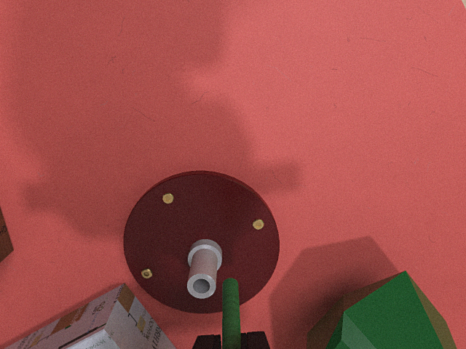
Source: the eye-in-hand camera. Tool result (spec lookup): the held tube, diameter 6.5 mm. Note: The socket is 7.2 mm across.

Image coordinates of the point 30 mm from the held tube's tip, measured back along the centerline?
(231, 337)
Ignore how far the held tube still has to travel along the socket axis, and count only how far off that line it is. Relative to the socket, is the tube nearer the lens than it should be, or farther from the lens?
Nearer
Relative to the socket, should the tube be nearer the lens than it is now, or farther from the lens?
Farther
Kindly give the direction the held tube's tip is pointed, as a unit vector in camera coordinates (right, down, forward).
[-0.02, -0.33, 0.94]
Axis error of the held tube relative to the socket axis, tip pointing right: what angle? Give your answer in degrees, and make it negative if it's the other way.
-1
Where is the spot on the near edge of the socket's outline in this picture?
(201, 278)
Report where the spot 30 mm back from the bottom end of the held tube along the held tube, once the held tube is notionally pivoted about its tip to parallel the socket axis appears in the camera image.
(229, 334)
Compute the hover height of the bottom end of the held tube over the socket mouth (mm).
3.6 mm
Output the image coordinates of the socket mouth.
(201, 286)
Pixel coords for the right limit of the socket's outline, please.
(209, 286)
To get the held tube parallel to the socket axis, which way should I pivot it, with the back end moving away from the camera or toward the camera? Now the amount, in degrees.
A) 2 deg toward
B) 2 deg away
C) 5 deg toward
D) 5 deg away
A
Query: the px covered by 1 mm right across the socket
2.4
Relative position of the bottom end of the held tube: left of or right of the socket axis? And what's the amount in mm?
right, 12.0 mm
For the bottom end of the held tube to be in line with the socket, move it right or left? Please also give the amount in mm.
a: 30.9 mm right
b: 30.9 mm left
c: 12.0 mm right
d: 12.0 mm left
d
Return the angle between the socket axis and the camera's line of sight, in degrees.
34 deg
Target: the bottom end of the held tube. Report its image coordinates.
(230, 284)
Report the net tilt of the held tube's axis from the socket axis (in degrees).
2 deg
